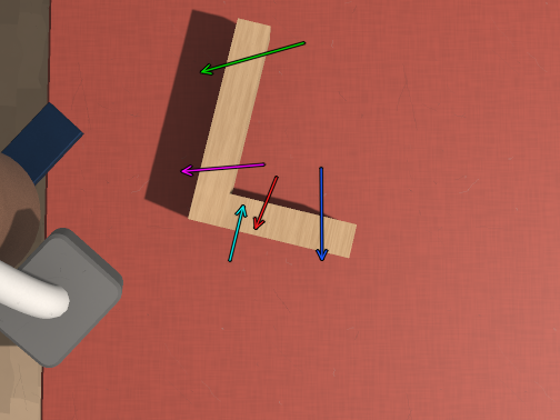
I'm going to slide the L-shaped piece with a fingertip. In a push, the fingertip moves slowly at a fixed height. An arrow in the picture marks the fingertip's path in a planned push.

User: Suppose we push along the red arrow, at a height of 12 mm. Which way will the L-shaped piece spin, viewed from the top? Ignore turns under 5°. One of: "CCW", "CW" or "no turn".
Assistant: CW
